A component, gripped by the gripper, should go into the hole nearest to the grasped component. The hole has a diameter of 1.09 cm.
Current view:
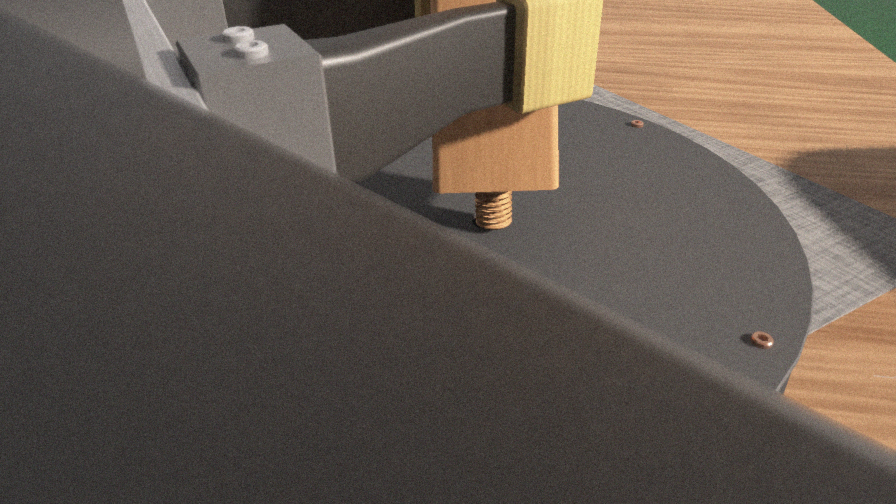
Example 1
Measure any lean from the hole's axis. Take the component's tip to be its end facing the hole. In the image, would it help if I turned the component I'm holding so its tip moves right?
No
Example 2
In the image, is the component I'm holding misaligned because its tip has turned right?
Yes
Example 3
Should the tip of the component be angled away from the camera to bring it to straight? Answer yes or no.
yes
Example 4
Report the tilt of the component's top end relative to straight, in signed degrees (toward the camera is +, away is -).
-5°
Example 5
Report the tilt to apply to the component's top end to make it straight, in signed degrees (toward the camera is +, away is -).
+5°
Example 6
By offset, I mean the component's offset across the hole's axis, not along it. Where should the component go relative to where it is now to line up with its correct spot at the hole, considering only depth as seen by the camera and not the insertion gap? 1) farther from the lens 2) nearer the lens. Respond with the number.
1
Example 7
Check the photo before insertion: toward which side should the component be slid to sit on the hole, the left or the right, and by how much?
The left, 0.8 mm
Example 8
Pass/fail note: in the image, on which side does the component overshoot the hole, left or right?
Right
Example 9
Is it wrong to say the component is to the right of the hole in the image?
No
